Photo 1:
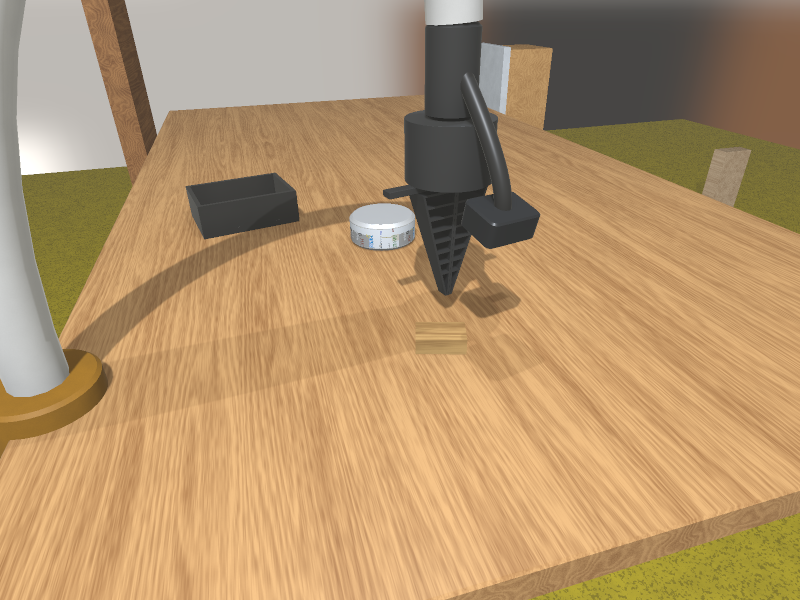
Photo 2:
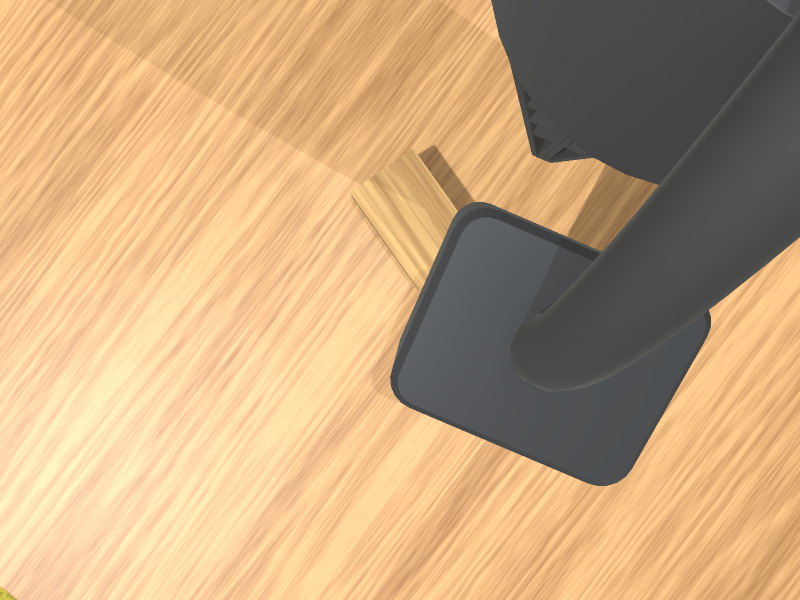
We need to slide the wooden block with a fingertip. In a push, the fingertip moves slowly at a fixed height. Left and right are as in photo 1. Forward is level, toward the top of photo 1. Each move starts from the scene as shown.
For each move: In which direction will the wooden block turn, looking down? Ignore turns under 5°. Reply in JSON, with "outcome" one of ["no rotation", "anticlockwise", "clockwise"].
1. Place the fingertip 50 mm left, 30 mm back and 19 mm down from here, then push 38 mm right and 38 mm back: {"outcome": "anticlockwise"}
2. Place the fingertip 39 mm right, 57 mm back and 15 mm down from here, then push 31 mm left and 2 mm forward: {"outcome": "no rotation"}
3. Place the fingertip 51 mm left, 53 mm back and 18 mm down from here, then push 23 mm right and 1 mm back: {"outcome": "no rotation"}
